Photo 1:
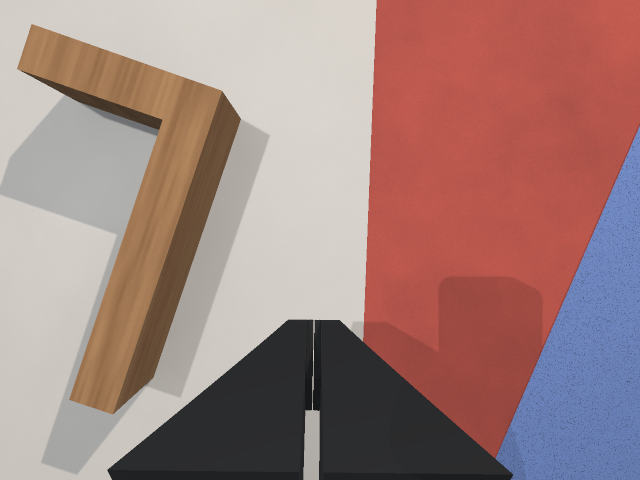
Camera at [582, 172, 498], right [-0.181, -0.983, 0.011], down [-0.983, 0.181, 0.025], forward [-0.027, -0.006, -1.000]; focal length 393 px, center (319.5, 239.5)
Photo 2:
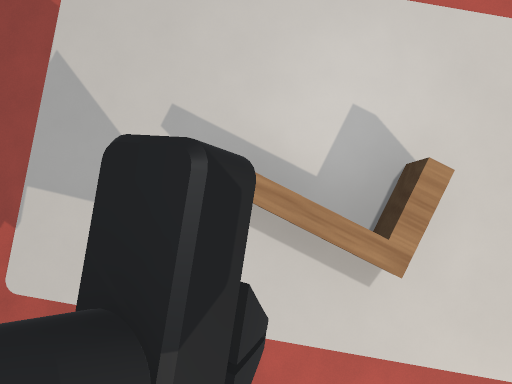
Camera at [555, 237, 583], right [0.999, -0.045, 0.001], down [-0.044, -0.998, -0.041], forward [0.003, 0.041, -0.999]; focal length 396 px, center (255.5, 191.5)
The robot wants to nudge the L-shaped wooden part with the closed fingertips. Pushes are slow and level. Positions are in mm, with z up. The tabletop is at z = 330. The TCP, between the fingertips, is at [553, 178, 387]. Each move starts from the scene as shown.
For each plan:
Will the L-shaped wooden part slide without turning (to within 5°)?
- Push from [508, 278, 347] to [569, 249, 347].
Yes
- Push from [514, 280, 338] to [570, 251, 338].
Yes
